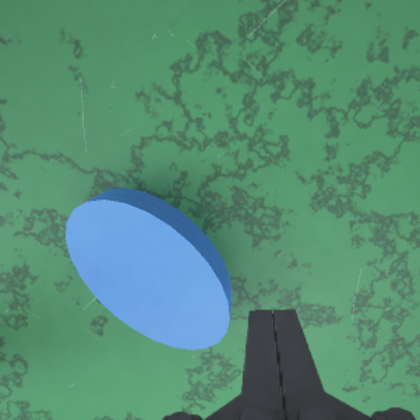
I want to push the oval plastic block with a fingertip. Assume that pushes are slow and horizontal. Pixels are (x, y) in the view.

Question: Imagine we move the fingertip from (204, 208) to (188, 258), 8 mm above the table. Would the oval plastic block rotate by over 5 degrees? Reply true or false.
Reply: true
